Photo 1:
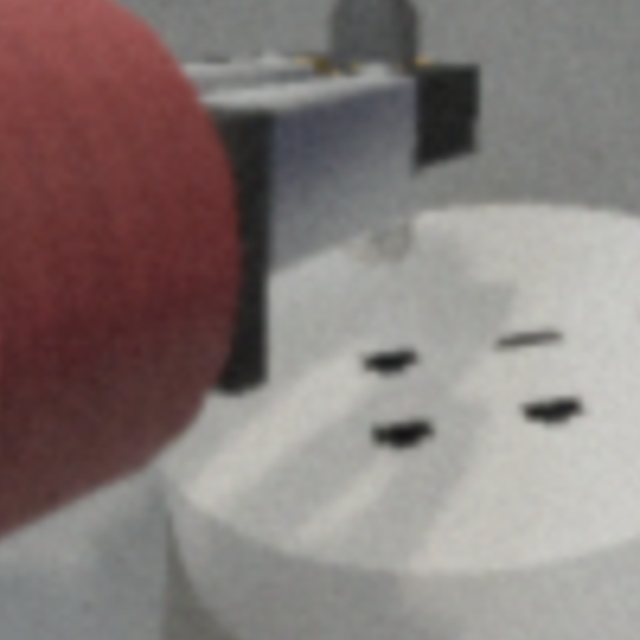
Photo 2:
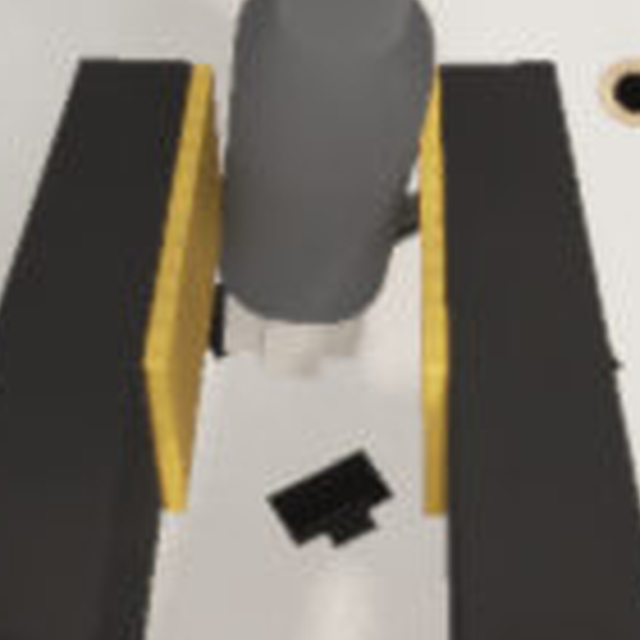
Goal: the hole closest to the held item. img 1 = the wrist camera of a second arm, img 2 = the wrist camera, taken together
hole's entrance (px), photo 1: (403, 432)
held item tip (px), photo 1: (376, 250)
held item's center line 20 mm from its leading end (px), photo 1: (374, 153)
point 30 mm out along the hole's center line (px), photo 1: (384, 297)
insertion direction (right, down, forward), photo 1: [0.07, 0.87, 0.48]
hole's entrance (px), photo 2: (330, 497)
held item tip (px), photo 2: (290, 323)
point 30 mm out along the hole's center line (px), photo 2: (316, 387)
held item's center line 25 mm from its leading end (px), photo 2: (312, 192)
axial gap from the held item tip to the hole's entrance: 3.8 cm
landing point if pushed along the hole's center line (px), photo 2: (311, 473)
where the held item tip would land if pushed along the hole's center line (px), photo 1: (399, 422)

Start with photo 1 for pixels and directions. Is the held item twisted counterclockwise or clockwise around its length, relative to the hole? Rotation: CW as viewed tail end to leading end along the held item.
clockwise

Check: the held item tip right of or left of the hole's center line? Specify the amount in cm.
0.0 cm

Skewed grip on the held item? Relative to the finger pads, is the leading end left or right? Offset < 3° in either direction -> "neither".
left

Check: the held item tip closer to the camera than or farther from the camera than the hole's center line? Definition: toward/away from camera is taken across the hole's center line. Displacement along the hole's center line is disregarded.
farther

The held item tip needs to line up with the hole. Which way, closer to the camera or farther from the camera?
closer

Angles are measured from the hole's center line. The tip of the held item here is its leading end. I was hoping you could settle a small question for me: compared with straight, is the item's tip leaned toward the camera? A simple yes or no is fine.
No

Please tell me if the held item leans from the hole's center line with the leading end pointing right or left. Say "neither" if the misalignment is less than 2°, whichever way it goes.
left

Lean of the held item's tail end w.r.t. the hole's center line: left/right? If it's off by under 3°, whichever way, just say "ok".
right

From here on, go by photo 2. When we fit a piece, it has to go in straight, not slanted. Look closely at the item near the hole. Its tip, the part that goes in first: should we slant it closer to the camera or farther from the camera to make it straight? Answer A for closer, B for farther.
A

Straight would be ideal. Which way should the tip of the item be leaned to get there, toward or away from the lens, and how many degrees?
Toward the lens, 2.1°

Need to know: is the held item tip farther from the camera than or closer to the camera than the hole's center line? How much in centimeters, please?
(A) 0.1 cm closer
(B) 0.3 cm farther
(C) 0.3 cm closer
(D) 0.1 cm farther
B

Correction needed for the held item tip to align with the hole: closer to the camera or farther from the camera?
closer
